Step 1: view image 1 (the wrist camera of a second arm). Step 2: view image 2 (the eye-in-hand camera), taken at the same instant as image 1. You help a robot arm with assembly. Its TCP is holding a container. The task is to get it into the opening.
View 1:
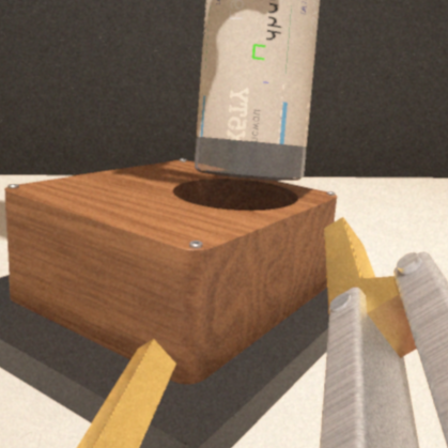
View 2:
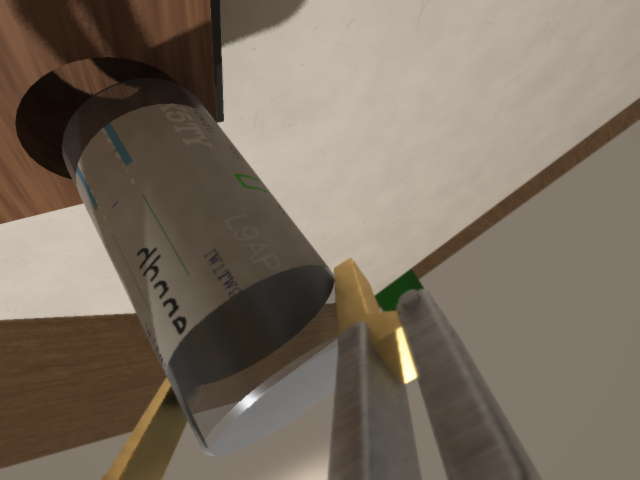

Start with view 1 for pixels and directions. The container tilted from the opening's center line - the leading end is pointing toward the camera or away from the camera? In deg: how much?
9° toward

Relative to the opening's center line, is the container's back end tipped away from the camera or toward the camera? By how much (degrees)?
9° away

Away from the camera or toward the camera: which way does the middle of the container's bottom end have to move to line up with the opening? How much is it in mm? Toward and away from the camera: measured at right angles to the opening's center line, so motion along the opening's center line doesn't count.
7.0 mm toward

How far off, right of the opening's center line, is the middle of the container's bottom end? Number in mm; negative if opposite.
6.6

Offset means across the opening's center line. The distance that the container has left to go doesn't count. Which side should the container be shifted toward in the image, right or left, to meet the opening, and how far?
Left, 6.6 mm
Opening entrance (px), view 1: (237, 192)
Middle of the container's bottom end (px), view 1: (249, 175)
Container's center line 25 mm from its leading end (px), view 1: (252, 133)
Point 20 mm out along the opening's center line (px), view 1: (239, 159)
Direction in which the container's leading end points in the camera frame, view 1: [-0.09, 0.99, 0.08]
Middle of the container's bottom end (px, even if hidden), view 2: (140, 140)
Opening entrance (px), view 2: (113, 128)
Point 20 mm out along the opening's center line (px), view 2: (123, 159)
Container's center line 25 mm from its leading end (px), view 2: (162, 175)
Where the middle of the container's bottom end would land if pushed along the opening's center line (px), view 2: (135, 126)
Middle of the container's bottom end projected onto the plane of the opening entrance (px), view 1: (248, 190)
